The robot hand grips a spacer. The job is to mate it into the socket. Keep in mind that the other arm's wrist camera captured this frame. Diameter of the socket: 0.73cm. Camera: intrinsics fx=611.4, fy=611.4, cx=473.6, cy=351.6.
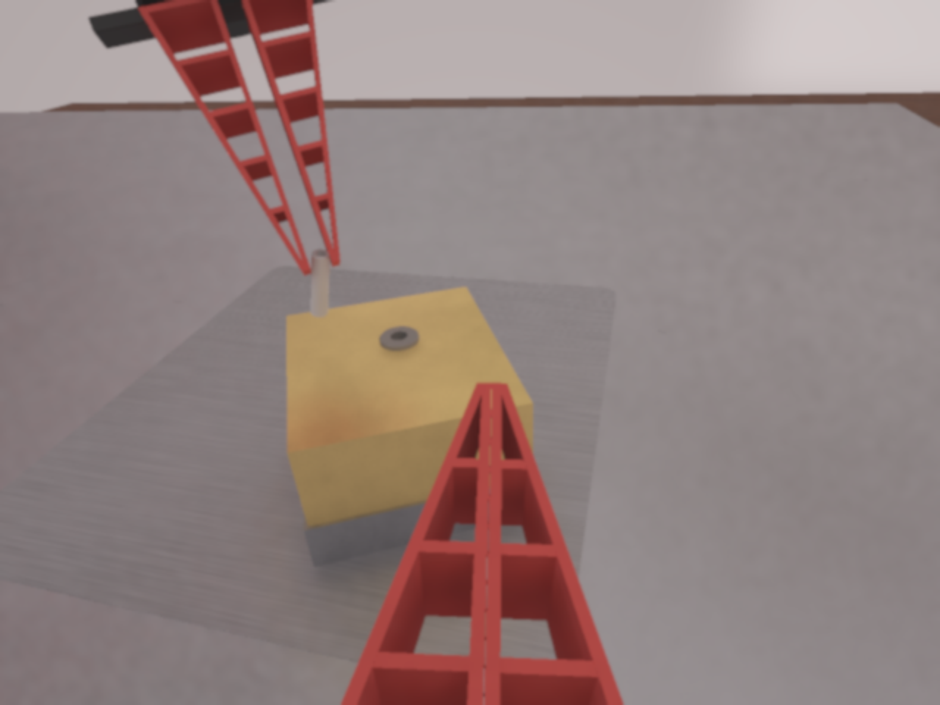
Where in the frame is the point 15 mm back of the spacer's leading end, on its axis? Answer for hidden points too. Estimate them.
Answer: (320, 282)
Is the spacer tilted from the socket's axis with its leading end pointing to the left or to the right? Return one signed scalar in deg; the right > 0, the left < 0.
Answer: -11
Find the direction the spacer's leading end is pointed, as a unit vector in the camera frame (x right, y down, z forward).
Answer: [-0.18, 0.76, 0.62]
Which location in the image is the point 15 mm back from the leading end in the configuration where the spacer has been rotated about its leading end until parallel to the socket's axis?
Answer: (312, 279)
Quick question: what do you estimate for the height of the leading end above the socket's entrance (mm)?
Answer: 12.5 mm
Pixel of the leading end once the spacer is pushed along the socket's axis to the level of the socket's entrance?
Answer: (324, 337)
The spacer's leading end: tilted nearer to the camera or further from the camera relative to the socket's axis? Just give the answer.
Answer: further
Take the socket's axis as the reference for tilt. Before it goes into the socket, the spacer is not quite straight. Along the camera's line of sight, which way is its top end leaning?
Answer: Toward the camera
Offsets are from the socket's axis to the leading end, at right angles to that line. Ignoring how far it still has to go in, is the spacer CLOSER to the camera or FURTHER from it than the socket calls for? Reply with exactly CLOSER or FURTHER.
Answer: FURTHER
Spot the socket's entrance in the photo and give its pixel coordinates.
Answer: (399, 335)
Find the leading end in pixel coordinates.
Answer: (319, 312)
